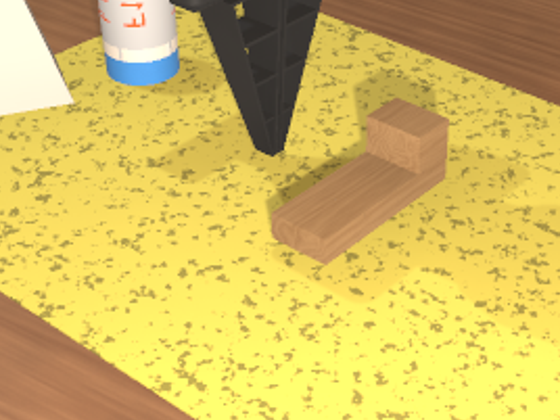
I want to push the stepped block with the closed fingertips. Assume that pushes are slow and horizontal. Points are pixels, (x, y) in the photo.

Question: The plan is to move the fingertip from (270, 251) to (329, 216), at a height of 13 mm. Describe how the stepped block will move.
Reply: It slides along with almost no turn.
